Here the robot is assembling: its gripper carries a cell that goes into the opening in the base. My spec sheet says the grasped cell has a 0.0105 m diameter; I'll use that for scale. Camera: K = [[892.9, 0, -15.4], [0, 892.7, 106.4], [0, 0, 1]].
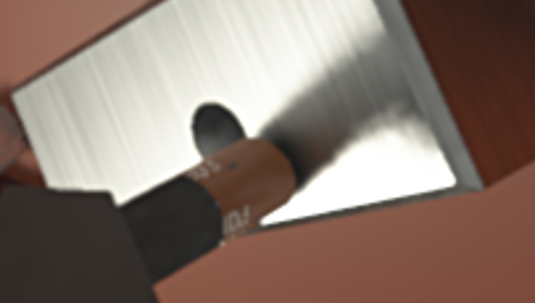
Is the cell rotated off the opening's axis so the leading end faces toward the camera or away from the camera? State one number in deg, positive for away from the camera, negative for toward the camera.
-2
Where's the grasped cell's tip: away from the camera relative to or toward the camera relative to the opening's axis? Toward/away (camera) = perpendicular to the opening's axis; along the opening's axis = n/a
Toward
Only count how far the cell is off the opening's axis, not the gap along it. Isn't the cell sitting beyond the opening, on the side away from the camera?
No
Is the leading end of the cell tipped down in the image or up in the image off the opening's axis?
Up
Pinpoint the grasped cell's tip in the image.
(265, 172)
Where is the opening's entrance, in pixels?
(219, 139)
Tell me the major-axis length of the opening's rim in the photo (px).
81 px
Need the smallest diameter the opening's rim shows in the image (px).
54 px
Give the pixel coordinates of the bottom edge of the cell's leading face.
(284, 206)
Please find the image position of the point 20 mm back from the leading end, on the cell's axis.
(153, 234)
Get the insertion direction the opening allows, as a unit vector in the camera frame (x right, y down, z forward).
[0.84, -0.29, 0.47]
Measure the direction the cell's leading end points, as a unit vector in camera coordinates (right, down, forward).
[0.82, -0.35, 0.44]
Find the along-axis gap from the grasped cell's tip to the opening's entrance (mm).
1.5 mm
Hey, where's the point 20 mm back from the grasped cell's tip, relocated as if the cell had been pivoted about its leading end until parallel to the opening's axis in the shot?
(152, 224)
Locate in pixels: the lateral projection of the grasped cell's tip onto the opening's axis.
(211, 142)
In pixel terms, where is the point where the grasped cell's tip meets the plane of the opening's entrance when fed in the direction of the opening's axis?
(273, 168)
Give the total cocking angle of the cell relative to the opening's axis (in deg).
4 degrees
